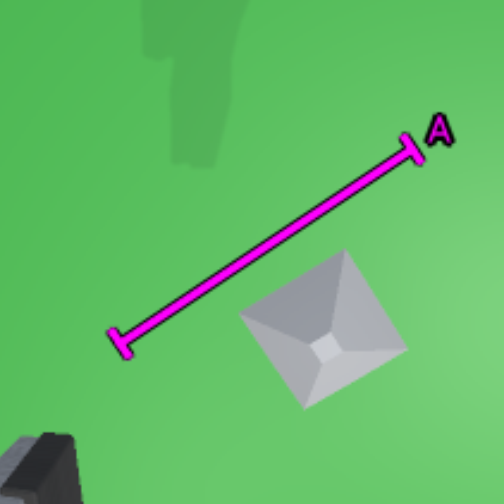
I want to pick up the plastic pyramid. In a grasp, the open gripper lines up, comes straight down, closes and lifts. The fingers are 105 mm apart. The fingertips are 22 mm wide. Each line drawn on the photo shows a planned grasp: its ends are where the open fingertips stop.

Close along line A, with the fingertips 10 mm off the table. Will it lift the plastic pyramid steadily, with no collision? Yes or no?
No
